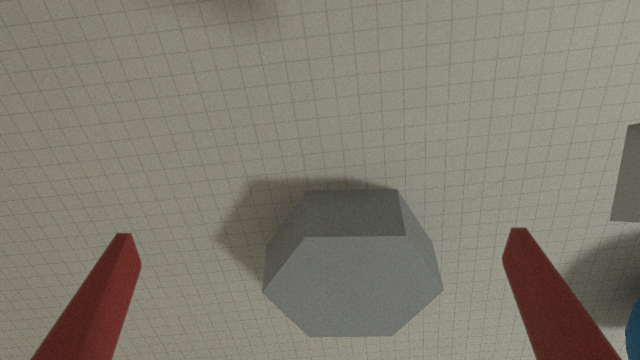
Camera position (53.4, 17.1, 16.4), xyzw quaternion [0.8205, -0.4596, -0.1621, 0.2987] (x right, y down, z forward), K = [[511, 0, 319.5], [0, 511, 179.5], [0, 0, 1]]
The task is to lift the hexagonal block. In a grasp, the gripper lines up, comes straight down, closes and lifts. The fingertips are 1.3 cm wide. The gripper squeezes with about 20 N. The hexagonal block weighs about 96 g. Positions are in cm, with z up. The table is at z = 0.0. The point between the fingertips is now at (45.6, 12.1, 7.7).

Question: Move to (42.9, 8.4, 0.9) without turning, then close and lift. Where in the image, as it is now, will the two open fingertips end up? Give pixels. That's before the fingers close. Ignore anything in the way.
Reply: (250, 194) and (477, 190)

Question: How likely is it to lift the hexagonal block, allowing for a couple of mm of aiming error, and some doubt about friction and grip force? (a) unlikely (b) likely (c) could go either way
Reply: a
